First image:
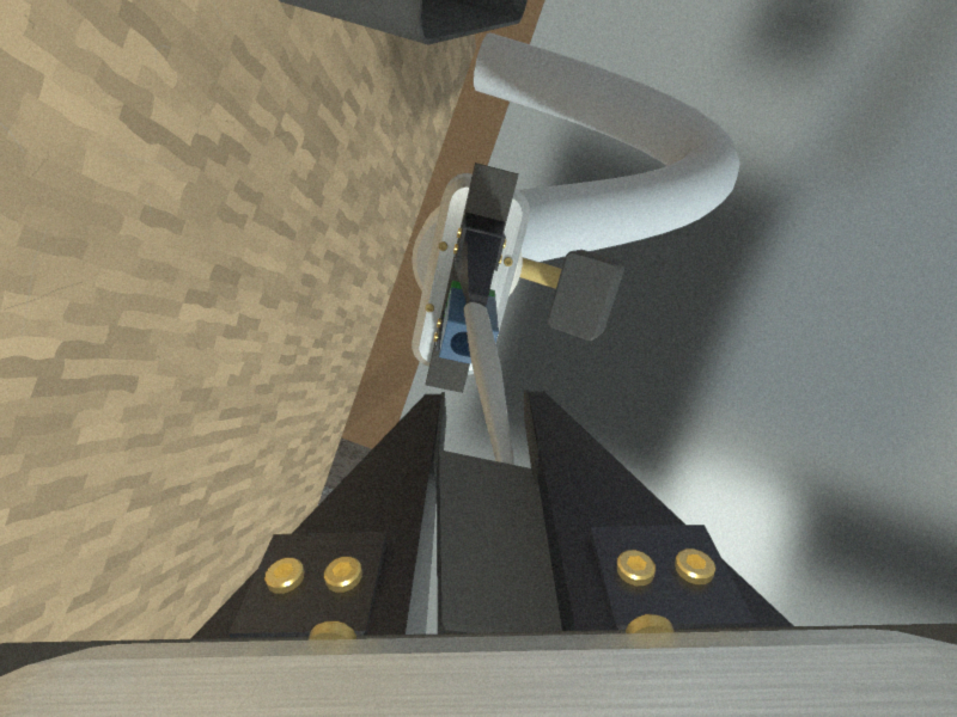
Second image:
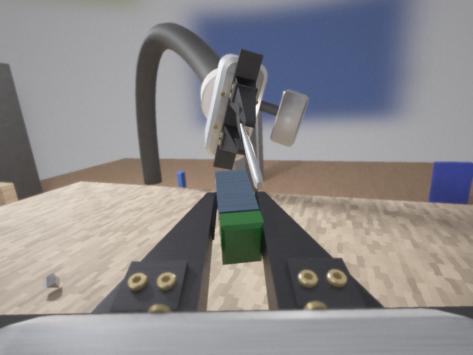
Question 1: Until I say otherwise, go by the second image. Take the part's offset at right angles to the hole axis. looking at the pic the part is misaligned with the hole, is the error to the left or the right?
to the right

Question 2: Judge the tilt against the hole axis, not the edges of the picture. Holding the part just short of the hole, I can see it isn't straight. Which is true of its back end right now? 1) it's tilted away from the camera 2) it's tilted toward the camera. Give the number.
2

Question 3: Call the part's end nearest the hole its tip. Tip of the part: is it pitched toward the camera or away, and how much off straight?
Away, 4°

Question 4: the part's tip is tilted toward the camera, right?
no

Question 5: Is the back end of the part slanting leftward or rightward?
It slants rightward.

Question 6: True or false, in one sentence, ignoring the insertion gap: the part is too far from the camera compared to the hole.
True, it is too far from the camera.

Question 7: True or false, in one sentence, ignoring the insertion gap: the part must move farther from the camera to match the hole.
False, it must not move farther from the camera.
